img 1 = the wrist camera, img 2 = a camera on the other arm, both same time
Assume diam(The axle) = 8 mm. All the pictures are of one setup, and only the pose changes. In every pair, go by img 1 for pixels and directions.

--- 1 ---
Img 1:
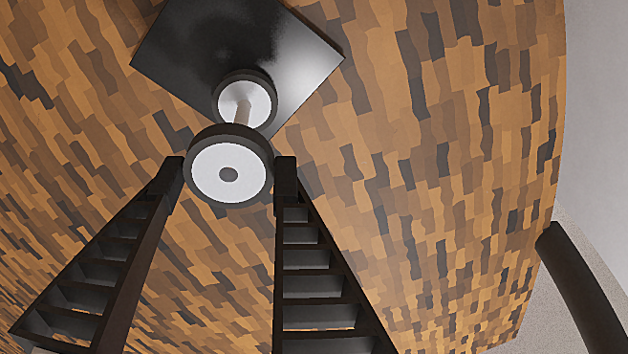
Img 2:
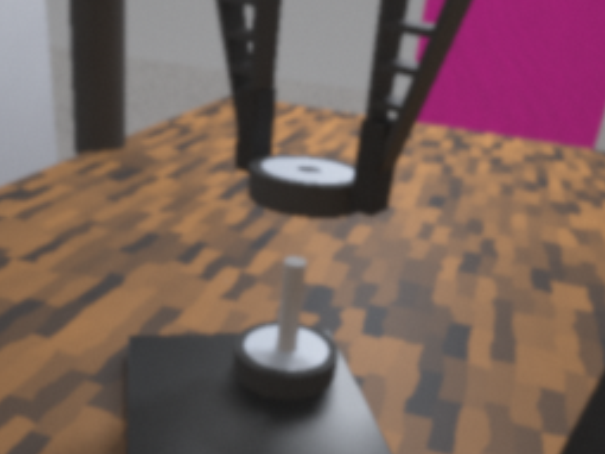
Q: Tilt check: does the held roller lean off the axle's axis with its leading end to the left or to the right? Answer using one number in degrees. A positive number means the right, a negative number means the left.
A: -2
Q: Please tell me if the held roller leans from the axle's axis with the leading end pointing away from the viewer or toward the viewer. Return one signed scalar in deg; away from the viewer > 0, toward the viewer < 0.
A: -2
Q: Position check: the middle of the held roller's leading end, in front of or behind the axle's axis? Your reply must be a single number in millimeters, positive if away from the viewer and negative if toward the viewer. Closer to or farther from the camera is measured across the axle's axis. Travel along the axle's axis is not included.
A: 1
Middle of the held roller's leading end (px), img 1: (230, 160)
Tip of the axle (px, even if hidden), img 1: (238, 134)

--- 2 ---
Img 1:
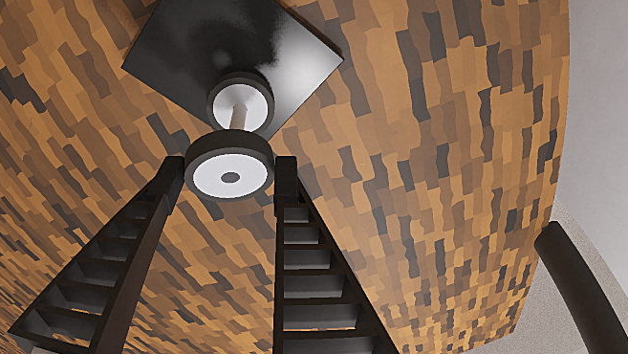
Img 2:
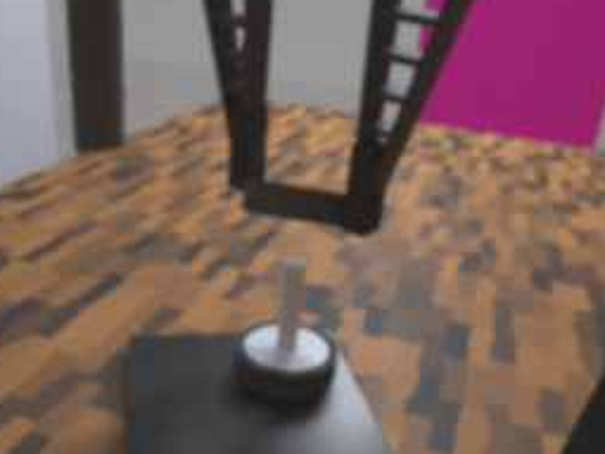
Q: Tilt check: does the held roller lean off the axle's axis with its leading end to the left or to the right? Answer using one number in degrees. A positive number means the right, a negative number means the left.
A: -12
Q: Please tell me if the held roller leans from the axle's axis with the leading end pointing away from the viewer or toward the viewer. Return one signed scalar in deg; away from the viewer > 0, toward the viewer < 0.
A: -15
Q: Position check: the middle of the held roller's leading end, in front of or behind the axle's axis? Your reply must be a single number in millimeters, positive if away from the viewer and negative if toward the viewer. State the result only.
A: -1
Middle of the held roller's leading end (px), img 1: (228, 158)
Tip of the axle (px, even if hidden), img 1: (234, 142)

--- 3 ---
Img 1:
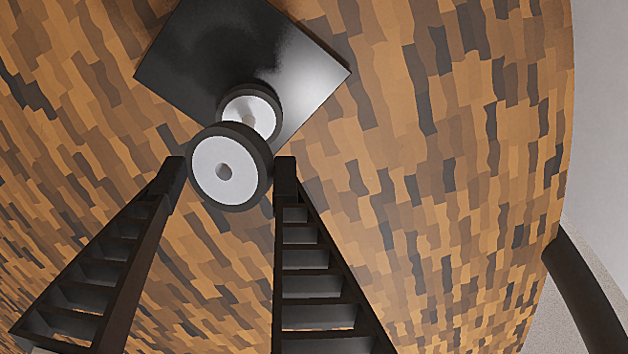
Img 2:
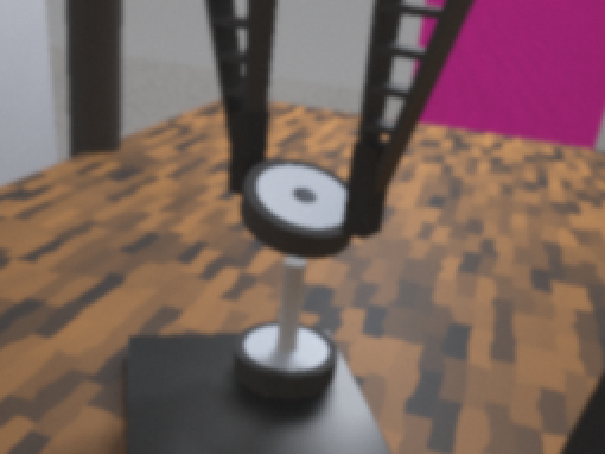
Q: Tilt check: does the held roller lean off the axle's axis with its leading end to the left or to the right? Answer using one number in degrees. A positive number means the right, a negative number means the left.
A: 20
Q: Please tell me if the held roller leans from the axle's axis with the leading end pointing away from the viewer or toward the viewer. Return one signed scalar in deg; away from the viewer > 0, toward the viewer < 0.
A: 3
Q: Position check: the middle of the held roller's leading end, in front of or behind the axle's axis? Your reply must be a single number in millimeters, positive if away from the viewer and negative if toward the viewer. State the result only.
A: -3
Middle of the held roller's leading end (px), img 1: (234, 162)
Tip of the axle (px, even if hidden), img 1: (242, 151)

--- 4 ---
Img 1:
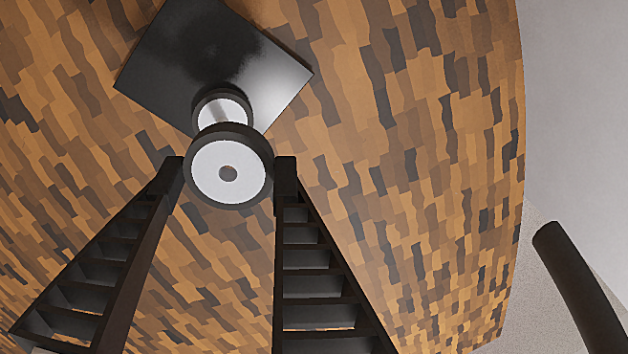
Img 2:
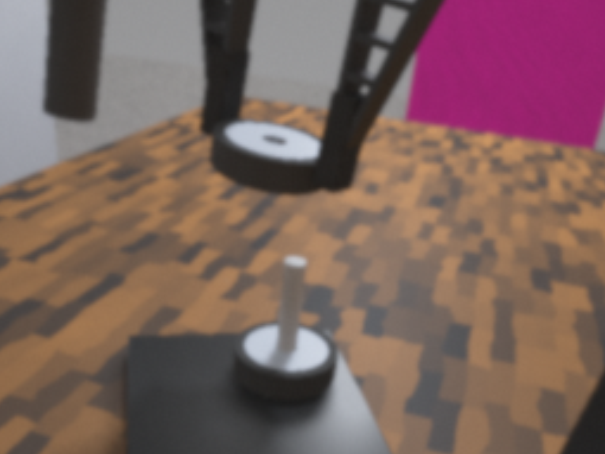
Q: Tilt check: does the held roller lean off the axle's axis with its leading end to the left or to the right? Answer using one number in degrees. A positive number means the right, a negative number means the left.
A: 7
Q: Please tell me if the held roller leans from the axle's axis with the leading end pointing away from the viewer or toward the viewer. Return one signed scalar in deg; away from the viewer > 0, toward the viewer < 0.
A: -2
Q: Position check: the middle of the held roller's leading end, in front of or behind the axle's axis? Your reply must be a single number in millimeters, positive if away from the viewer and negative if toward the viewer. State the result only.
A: -10
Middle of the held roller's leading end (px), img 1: (231, 161)
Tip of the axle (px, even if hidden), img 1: (219, 147)

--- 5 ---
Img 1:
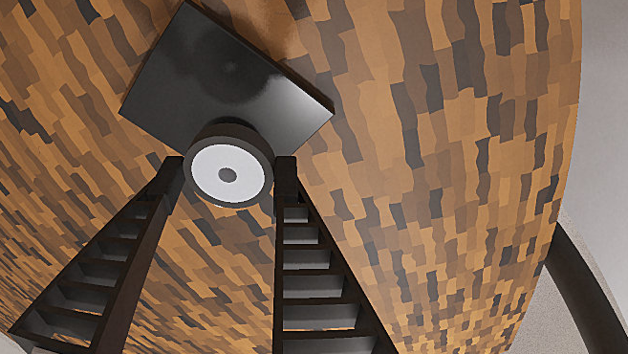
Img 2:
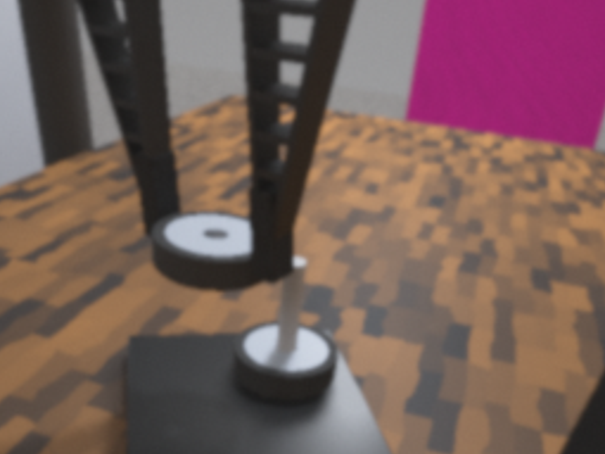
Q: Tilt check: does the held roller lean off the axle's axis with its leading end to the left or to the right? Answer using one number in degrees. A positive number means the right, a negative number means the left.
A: 2
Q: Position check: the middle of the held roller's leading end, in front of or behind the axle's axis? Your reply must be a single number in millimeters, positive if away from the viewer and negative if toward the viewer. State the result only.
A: -33
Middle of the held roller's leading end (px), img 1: (232, 160)
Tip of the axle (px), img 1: (219, 201)

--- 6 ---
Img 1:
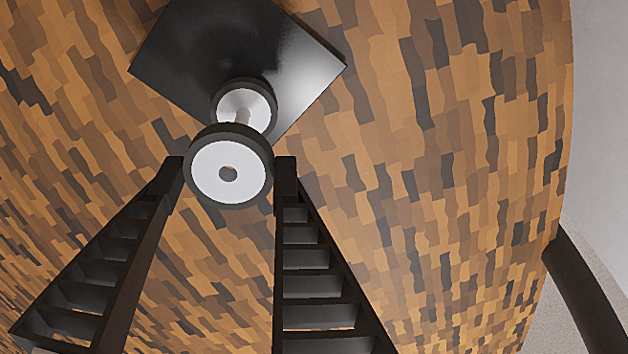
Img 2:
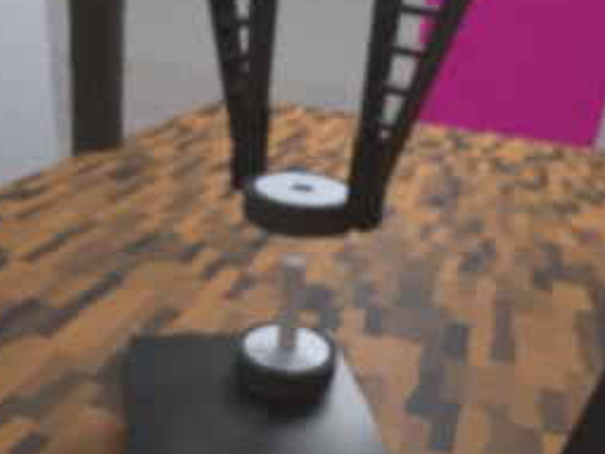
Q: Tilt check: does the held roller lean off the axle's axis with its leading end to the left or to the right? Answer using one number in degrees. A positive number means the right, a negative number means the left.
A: 0
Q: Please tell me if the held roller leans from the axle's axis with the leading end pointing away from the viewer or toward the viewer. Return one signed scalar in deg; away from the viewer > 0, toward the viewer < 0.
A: 0
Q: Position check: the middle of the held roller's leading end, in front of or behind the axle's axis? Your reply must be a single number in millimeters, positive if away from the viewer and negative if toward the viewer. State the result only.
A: 0
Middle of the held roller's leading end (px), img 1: (231, 161)
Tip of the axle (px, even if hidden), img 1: (235, 143)
